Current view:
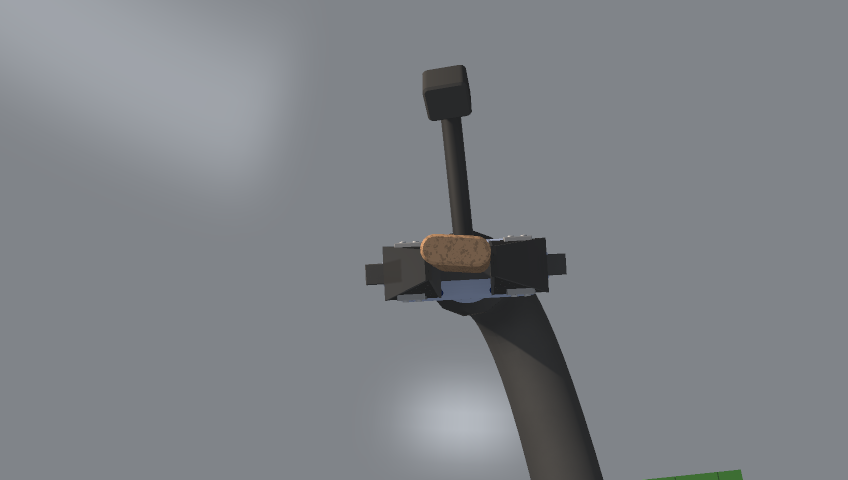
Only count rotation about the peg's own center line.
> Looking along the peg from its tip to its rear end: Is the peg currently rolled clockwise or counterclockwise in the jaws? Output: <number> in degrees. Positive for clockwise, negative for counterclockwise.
+6
